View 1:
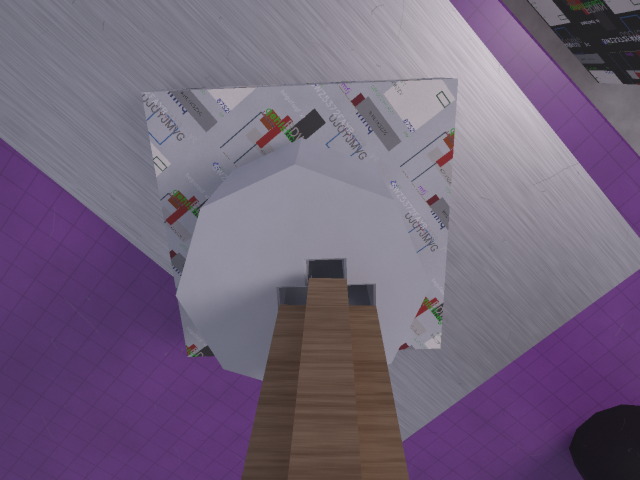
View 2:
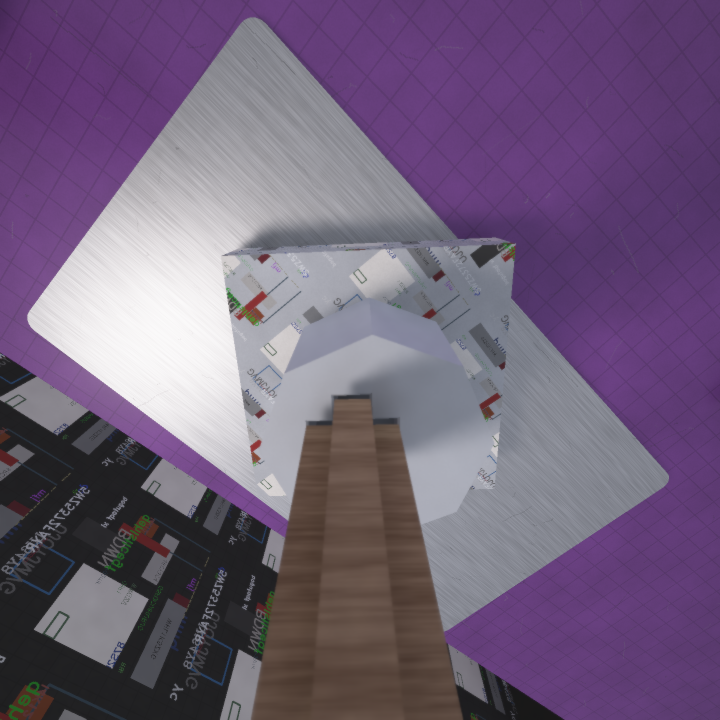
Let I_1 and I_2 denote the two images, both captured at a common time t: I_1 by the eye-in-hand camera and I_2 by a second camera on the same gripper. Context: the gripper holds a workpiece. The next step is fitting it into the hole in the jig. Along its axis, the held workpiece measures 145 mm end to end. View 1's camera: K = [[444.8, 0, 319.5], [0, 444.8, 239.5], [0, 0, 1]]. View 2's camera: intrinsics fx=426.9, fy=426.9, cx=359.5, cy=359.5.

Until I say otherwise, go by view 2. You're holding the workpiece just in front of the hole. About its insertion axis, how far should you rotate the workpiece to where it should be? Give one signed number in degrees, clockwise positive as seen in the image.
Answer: -2.3°

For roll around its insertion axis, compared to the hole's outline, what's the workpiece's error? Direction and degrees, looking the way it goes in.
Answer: Clockwise 2.3°

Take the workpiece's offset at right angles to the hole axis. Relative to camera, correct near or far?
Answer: Far
